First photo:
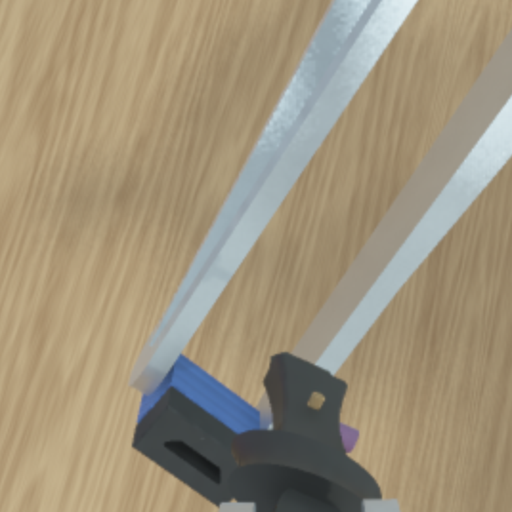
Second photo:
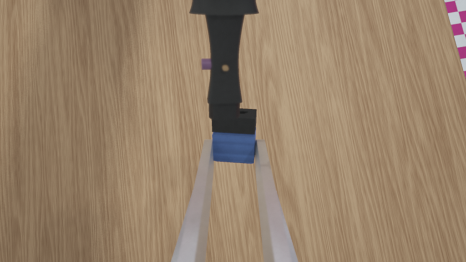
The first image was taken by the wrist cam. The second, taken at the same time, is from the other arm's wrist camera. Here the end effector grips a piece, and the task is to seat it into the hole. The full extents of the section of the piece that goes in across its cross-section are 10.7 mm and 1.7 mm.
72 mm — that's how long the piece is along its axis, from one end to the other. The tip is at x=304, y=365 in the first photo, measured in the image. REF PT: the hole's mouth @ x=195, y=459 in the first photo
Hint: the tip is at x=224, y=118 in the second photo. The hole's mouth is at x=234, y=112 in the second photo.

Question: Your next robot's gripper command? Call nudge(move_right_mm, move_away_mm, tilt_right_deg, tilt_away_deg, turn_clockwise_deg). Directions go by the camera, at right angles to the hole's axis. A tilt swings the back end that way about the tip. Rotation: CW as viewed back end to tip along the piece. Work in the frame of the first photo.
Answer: nudge(-16.3, 21.6, 1, 0, 14)
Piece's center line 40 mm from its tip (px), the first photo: x=307, y=494
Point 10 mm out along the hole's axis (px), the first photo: x=192, y=489
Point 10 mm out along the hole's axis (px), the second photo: x=234, y=90
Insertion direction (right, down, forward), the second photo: [0.00, 0.88, 0.47]
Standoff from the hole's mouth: 10 mm
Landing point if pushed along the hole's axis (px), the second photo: x=225, y=143
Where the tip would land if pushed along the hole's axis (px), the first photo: x=303, y=340
